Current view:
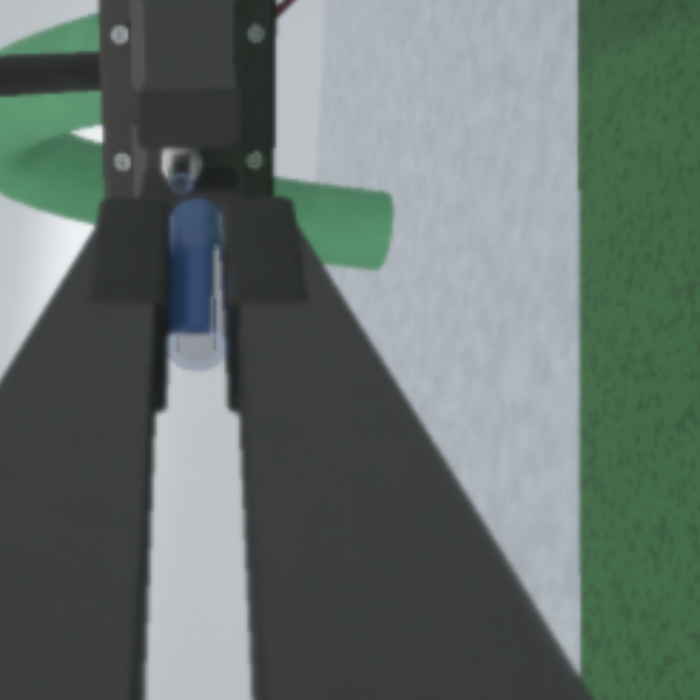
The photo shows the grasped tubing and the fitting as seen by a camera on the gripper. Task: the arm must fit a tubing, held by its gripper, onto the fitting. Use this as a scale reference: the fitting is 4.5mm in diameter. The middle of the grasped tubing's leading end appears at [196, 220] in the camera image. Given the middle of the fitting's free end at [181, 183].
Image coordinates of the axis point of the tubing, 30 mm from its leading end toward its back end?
[197, 340]

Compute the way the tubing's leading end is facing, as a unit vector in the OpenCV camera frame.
[0.00, -0.56, 0.83]

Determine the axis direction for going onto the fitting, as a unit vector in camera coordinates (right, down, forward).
[-0.01, -0.27, 0.96]

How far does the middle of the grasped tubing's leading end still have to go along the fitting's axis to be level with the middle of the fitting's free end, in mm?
Hard to tell from nearly end-on: about 3 to 22 mm. A look from the side would settle it.

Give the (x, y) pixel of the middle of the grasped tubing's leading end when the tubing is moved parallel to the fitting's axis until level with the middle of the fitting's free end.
[195, 201]

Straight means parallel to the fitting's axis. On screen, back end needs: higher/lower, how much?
Higher, 18°

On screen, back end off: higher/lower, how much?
Lower, 18°

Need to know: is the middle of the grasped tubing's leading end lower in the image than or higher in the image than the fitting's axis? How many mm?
lower, 2.8 mm

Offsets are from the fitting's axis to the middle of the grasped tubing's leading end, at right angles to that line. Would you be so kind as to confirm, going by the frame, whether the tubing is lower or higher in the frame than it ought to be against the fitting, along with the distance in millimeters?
Lower, 2.8 mm
